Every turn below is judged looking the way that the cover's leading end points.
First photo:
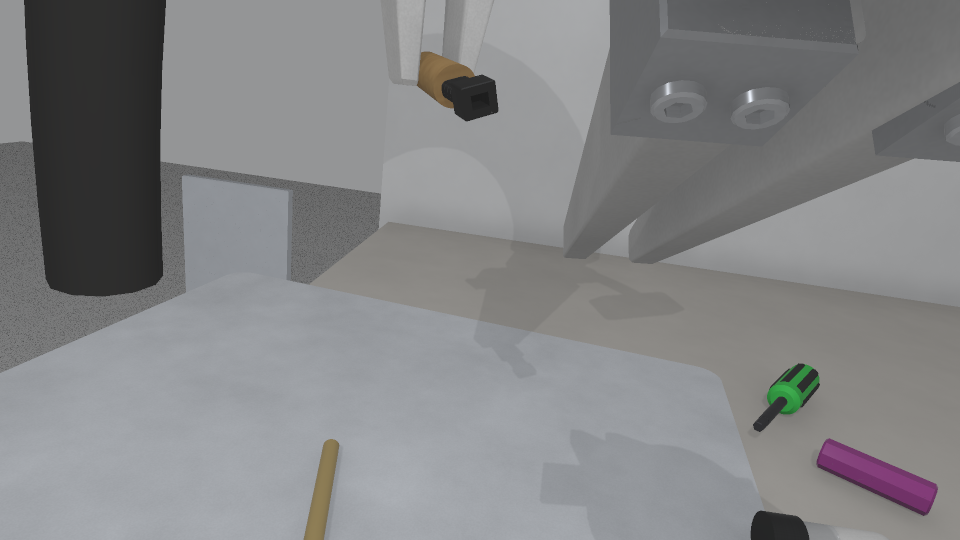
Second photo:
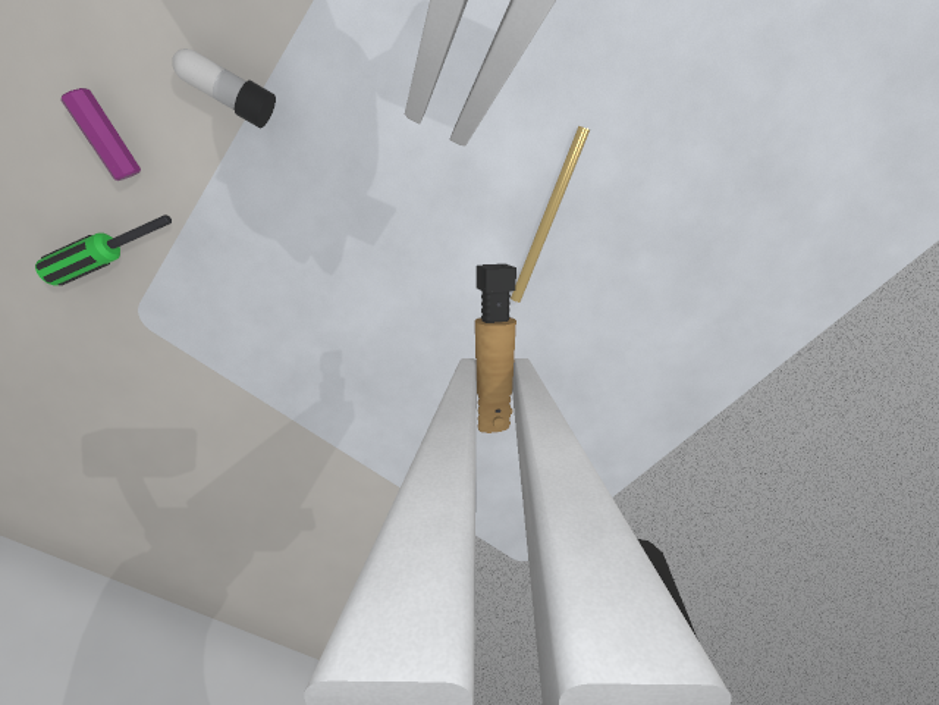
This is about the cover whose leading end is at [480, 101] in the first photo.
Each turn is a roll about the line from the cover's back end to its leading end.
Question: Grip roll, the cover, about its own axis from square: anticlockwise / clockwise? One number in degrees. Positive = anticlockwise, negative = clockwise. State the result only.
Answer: -20
